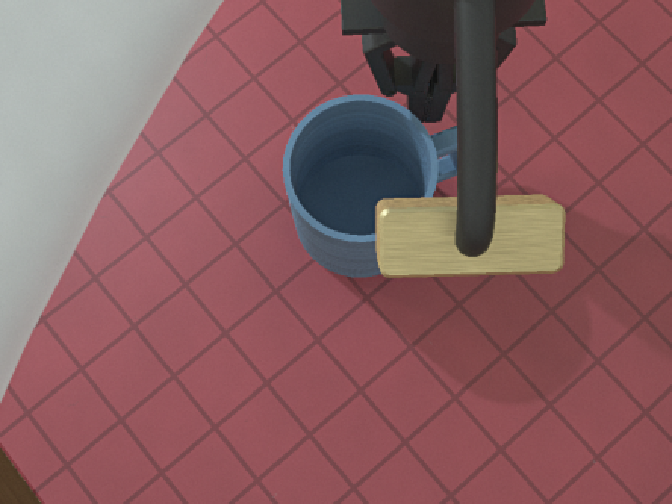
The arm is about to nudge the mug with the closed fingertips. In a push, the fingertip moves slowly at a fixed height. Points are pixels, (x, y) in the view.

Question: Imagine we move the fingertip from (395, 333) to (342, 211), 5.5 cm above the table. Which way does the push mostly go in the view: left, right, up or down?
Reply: up

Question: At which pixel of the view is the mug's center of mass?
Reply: (369, 191)

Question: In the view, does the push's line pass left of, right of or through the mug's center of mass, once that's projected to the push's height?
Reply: Left of it

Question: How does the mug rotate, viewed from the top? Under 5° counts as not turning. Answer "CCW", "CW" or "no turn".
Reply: CW
